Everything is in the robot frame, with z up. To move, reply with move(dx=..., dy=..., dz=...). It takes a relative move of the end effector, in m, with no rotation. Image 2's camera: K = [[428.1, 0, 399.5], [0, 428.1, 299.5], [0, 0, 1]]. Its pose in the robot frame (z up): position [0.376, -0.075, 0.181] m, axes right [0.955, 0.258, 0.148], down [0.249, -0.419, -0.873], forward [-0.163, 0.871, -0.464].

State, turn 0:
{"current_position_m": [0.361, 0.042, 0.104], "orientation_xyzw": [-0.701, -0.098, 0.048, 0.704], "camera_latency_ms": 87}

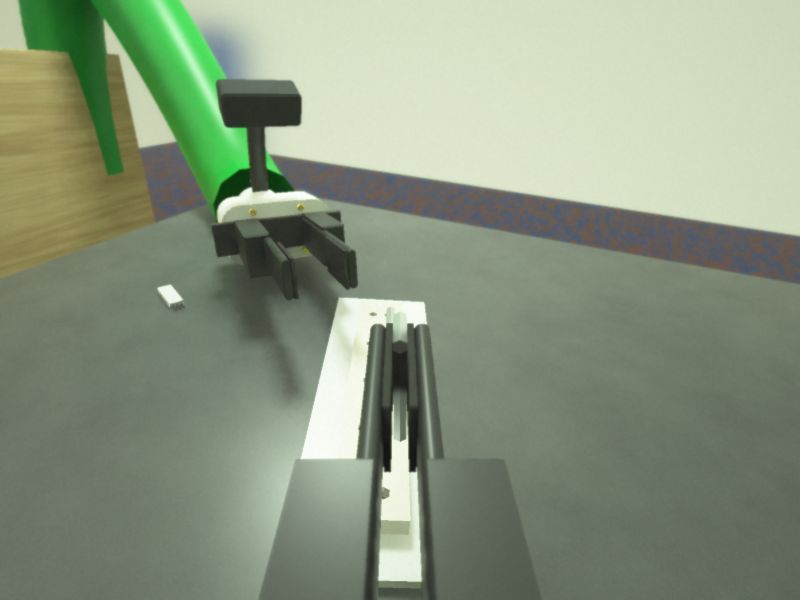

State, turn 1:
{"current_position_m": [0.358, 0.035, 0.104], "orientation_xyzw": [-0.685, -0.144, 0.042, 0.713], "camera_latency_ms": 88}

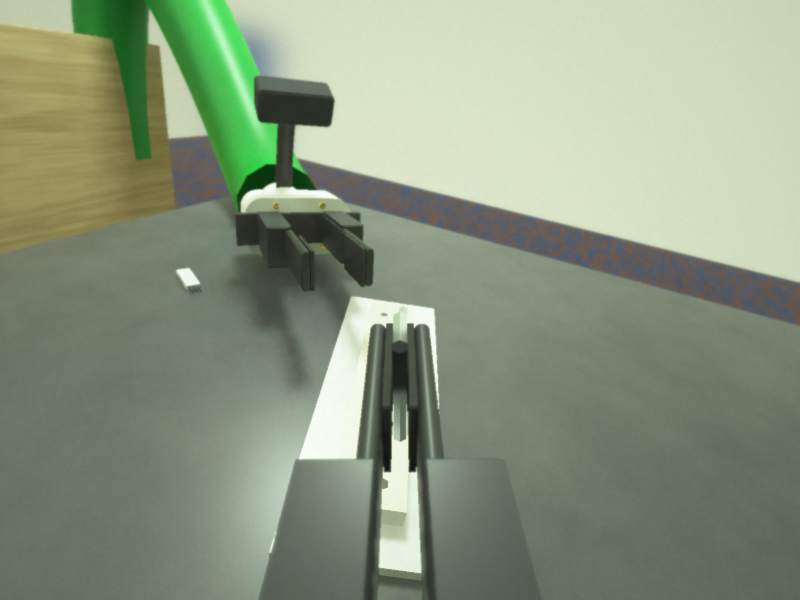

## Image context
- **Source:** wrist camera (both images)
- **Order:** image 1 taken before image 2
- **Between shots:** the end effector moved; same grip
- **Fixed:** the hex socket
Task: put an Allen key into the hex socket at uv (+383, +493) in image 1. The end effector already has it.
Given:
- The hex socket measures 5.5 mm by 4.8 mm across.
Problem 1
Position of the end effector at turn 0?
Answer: [0.361, 0.042, 0.104]

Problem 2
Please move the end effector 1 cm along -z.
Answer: move(dx=0.000, dy=0.000, dz=-0.010)
